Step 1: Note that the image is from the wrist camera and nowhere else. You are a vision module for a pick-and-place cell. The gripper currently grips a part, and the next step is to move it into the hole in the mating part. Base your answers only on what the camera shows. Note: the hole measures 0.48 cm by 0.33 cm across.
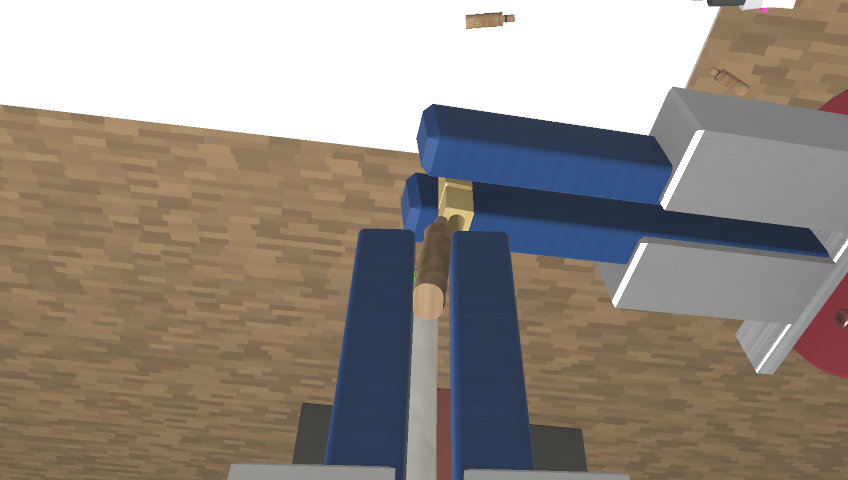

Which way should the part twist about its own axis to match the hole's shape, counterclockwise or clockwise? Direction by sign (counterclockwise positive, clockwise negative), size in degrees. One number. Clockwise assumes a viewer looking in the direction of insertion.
-11.4

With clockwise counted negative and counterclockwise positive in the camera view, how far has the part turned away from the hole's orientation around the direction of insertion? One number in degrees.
+11.4°

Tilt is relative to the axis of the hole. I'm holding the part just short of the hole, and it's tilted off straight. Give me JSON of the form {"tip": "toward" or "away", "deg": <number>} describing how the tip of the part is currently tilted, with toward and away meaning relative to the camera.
{"tip": "away", "deg": 7.5}

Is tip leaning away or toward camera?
away

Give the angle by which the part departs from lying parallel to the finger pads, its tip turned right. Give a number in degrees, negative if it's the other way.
4.9

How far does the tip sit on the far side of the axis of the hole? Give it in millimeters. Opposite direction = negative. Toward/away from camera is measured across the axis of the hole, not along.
0
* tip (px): [441, 224]
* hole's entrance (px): [455, 223]
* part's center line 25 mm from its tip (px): [429, 294]
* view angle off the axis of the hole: 36.4°
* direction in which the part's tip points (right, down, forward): [0.10, -0.50, 0.86]
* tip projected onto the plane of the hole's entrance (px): [441, 223]
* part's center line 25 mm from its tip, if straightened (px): [440, 308]
